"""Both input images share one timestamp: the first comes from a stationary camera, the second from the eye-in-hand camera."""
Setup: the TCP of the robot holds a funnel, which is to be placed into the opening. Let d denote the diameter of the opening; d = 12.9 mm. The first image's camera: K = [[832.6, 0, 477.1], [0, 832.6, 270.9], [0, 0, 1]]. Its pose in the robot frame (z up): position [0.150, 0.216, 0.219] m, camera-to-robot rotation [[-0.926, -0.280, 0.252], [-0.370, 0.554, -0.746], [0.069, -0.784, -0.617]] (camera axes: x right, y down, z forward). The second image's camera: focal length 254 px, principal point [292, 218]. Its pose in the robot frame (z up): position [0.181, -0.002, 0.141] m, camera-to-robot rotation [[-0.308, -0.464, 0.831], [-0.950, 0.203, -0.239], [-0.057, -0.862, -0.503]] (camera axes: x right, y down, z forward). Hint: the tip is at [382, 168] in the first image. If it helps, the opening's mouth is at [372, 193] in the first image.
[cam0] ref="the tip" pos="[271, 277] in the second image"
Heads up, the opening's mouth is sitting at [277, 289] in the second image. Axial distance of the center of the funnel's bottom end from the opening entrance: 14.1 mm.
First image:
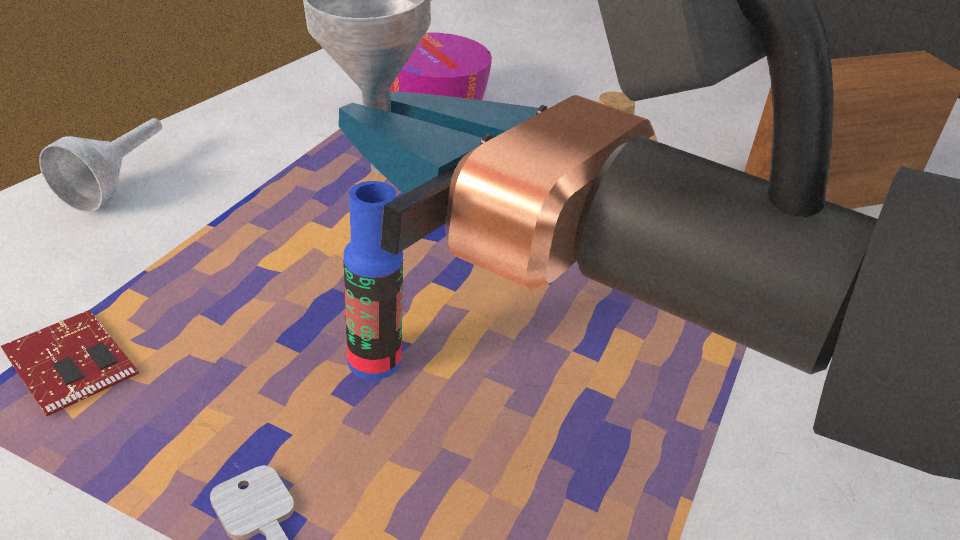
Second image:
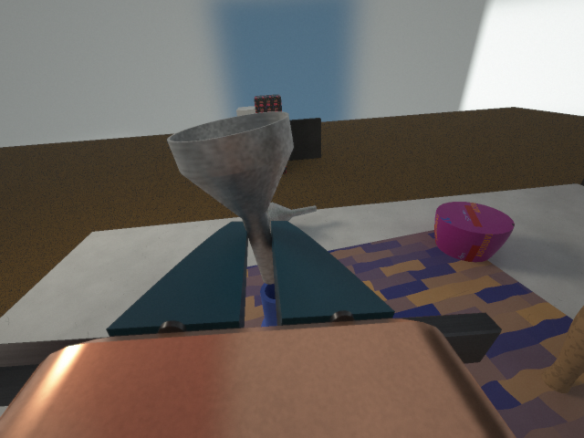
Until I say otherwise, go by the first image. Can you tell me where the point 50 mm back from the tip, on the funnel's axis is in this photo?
[371, 40]

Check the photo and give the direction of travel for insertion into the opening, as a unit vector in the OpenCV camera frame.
[-0.07, 0.78, 0.62]

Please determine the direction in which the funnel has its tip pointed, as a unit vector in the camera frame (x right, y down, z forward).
[0.00, 0.73, 0.68]

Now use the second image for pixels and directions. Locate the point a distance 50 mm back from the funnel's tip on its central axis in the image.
[242, 173]

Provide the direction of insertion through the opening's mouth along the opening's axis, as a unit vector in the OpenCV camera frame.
[0.06, 0.86, 0.50]

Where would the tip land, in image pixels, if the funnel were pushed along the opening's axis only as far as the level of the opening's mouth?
[274, 299]

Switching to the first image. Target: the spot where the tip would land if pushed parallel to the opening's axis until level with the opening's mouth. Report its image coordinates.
[382, 201]

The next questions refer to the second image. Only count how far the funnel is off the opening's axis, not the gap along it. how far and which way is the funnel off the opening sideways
2.3 mm left

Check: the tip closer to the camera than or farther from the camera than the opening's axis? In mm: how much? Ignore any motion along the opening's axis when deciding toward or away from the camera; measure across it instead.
closer, 6.3 mm

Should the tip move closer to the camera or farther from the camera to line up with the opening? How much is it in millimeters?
farther, 6.3 mm

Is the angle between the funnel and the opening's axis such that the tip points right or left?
right

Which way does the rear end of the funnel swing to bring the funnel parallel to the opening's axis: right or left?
right

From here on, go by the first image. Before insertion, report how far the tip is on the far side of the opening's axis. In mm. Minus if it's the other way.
-5.6

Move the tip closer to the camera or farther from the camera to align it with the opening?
farther

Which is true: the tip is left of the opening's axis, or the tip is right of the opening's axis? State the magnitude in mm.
right, 3.7 mm
